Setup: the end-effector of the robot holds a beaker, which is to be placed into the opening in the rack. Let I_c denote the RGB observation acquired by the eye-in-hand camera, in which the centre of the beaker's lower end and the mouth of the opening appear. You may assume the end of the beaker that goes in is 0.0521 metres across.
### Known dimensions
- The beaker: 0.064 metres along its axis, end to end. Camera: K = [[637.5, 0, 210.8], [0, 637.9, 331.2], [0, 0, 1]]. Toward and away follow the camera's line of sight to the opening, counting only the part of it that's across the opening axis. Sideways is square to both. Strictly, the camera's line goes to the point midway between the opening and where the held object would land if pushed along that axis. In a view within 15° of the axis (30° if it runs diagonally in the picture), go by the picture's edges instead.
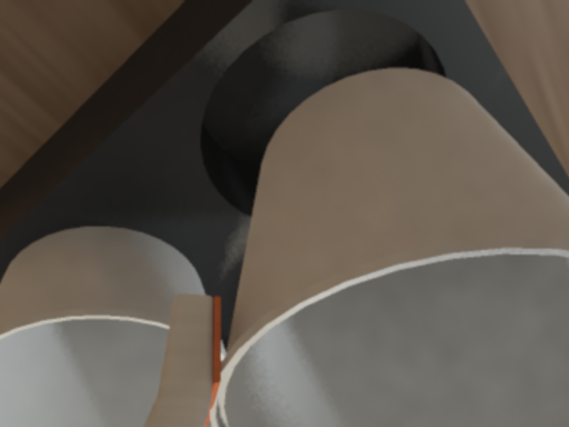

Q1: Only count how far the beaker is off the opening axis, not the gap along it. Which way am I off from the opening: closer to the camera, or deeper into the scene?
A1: Deeper into the scene.
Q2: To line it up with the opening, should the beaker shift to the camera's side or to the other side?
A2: the camera's side
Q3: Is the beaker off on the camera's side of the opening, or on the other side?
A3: the other side
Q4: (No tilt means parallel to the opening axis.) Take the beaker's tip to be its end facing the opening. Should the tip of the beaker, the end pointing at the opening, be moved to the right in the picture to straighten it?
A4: No
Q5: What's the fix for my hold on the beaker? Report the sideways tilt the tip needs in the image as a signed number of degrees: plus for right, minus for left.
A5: -4°
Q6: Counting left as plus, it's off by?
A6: -8 mm
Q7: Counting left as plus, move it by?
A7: 8 mm
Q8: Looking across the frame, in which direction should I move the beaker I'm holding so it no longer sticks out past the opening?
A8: To the left.
